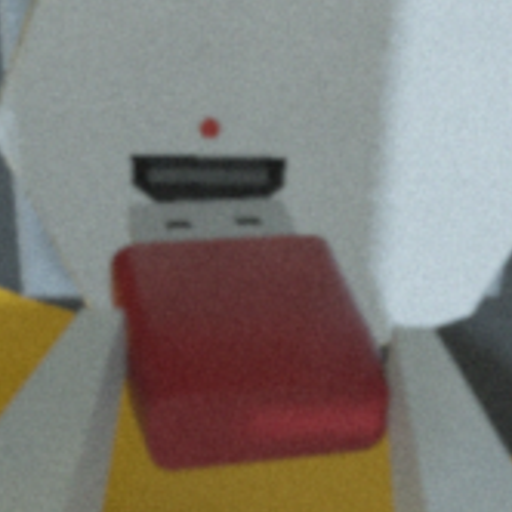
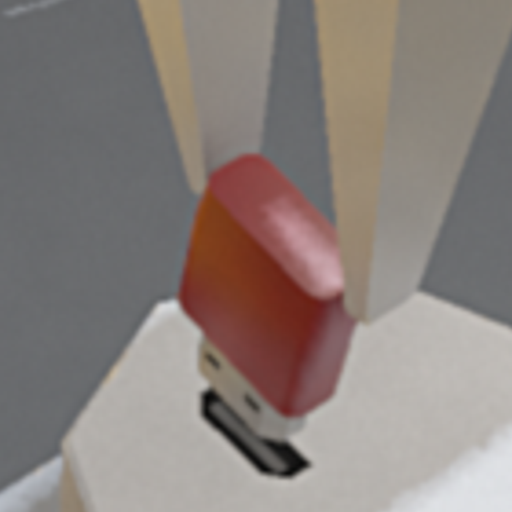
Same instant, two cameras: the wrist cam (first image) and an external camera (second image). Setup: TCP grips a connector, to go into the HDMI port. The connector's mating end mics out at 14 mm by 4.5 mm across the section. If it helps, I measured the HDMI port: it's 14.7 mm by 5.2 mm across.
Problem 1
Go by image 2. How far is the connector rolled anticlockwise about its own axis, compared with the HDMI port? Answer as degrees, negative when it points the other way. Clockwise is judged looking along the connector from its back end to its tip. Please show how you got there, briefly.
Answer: Across its tip, its midline runs from [200, 347] to [287, 440]
Matched to the HDMI port, that would run from [200, 347] to [287, 440]
So it's rolled about 0°
So: 0
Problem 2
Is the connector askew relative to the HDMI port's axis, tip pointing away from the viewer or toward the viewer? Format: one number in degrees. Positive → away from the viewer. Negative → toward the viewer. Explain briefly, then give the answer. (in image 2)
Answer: Tip at [243, 393]
30 mm back along its center line: [286, 225]
If it were straight, that would be at [263, 200]
The difference has a component of 21.1 px toward the viewer
At about 7.89 px/mm, that's 21.1 / 7.89 = 2.7 mm
Its back end leans asin(2.7 / 30) = 5° that way, so its tip points away from the viewer
So: 5
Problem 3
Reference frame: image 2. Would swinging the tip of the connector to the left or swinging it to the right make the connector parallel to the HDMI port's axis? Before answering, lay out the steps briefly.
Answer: Tip at [243, 393]
30 mm back along its center line: [286, 225]
If it were straight, that would be at [263, 200]
The difference has a component of 25.7 px to the right
At about 10.63 px/mm, that's 25.7 / 10.63 = 2.4 mm
Its back end leans asin(2.4 / 30) = 5° that way, so its tip points to the left
So: Right
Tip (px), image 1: [205, 222]
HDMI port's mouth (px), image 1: [209, 180]
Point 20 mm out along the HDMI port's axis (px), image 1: [219, 290]
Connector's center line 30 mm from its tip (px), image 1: [272, 423]
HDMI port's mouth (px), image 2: [249, 433]
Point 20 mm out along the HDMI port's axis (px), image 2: [262, 312]
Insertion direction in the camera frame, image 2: [0.07, 0.58, 0.81]
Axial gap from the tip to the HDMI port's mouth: 6.8 mm
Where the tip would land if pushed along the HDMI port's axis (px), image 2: [239, 433]
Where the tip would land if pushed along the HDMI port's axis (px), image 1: [202, 187]
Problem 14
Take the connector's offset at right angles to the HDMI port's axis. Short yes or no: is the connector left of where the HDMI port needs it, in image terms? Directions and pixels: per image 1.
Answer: Yes
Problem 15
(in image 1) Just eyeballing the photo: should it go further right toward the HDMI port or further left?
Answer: It should go further right.
